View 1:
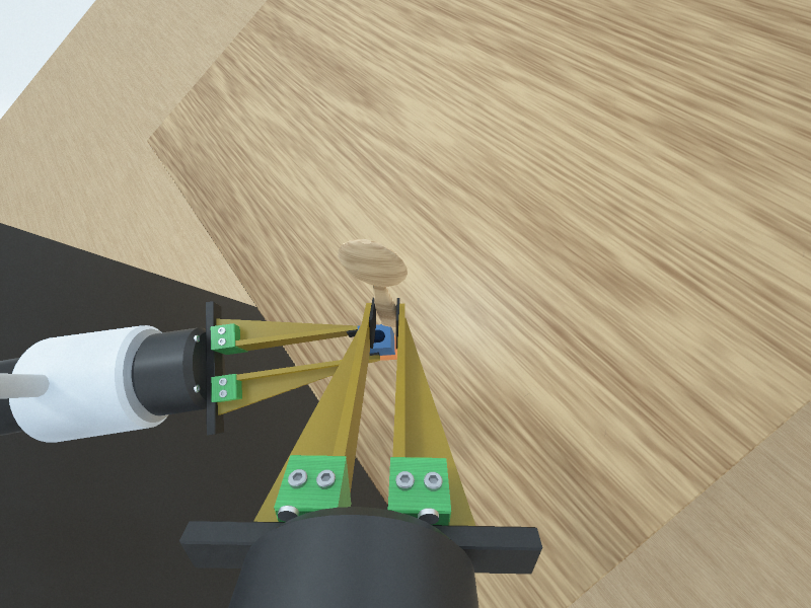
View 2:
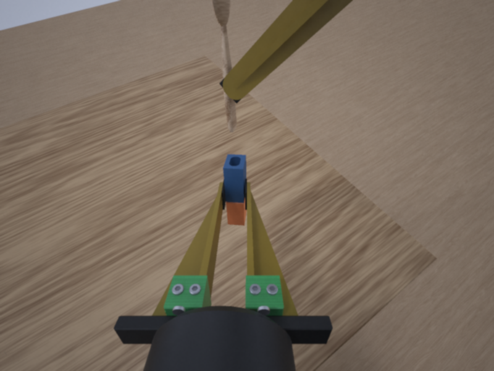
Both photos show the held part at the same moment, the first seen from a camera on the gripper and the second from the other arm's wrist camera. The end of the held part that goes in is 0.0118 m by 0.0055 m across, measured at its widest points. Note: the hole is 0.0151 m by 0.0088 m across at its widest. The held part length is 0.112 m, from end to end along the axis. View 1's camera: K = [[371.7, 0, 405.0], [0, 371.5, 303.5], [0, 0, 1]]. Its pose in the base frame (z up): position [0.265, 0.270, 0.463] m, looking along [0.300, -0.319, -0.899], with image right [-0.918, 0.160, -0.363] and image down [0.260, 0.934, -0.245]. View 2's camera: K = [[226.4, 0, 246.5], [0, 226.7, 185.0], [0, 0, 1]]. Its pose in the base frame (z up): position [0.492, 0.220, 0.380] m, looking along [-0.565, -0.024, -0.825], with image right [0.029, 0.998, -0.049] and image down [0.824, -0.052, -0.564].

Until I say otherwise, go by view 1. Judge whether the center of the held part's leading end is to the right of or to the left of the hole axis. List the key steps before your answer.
Leading end at (391, 324), hole at (374, 336)
Gap along the axis ≈ 21.0 mm
Pushed straight in, it lands at (393, 330)
Its miss has a component of 19.6 px to the right
Scale that way ≈ 1.45 px/mm
Offset = 19.6 / 1.45 = 13.5 mm
Final answer: right
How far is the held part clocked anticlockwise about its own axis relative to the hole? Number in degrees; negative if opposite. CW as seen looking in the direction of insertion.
-13
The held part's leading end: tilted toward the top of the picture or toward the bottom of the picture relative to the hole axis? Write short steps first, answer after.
Leading end at (391, 324)
50 mm back along its center line: (383, 298)
If it were straight, that would be at (382, 302)
The difference has a component of 3.6 px toward the top of the picture
At about 1.91 px/mm, that's 3.6 / 1.91 = 1.9 mm
Its rear end leans asin(1.9 / 50) = 2° that way, so its leading end points toward the bottom of the picture
Final answer: down
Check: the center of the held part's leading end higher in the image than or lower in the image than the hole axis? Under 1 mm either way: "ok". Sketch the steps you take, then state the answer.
Leading end at (391, 324), hole at (374, 336)
Gap along the axis ≈ 21.0 mm
Pushed straight in, it lands at (393, 330)
Its miss has a component of 5.5 px toward the top of the picture
Scale that way ≈ 1.43 px/mm
Offset = 5.5 / 1.43 = 3.8 mm
Final answer: higher
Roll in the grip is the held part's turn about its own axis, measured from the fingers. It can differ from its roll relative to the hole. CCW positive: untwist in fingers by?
+9°
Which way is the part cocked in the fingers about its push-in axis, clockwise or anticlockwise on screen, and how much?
clockwise, 9°
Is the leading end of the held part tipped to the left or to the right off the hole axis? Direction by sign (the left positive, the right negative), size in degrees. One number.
1
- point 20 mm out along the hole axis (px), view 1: (369, 330)
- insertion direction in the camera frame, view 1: [0.05, 0.27, 0.96]
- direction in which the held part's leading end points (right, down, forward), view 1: [0.04, 0.31, 0.95]
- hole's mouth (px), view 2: (235, 161)
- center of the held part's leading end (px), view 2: (232, 130)
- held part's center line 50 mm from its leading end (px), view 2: (226, 62)
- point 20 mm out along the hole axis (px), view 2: (234, 139)
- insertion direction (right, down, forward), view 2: [0.01, 0.79, 0.61]
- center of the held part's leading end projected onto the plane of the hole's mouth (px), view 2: (233, 153)
